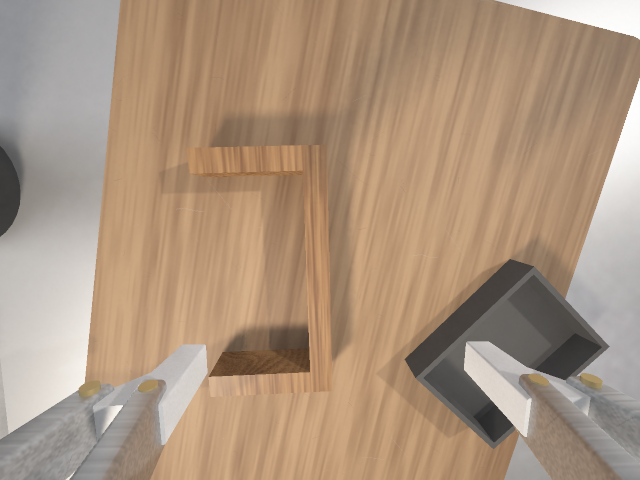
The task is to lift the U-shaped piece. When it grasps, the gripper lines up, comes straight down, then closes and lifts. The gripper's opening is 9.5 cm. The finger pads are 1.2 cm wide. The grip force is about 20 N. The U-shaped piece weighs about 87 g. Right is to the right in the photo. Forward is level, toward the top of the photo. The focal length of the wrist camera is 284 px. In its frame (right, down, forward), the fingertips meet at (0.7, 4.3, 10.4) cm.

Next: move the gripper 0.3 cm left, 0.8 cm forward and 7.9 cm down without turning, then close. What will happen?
The fingers miss it, and close on air.
